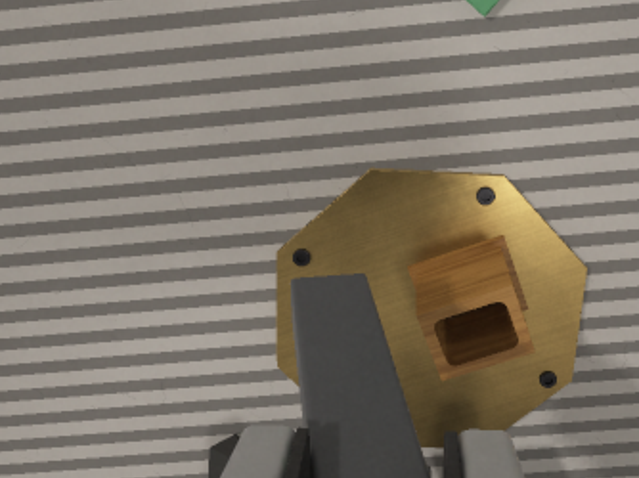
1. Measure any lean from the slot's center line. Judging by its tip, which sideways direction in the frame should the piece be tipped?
Right
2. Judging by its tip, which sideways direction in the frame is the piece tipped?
Left
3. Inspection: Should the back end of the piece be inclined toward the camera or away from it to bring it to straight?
The back end should be inclined 4° toward the camera.
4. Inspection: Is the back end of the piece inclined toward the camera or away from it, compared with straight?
The back end is inclined 4° away from the camera.
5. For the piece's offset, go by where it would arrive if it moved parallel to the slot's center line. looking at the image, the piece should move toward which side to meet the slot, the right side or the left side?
the right side
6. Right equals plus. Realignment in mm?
38 mm
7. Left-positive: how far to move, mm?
-38 mm
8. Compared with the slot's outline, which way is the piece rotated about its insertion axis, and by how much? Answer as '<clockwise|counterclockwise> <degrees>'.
clockwise 21
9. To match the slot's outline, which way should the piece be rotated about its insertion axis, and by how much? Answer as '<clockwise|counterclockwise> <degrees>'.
counterclockwise 21
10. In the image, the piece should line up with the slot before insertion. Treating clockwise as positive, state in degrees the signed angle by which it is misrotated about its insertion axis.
+21°
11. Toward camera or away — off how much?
19 mm toward the camera.
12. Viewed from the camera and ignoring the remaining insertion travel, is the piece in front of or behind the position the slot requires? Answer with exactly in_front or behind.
in_front
